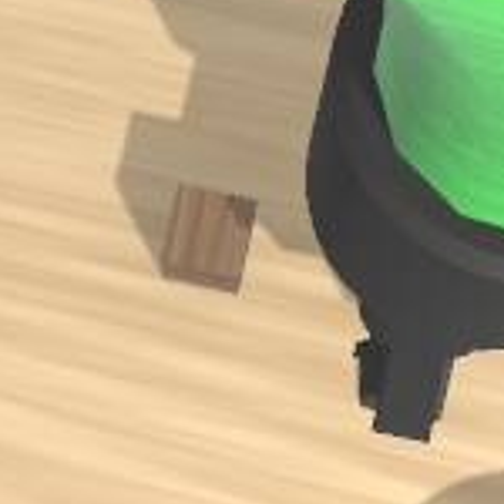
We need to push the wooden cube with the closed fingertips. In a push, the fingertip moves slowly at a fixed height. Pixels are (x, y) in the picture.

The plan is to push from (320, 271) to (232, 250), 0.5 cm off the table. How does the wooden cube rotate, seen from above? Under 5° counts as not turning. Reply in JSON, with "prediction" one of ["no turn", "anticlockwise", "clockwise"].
{"prediction": "no turn"}
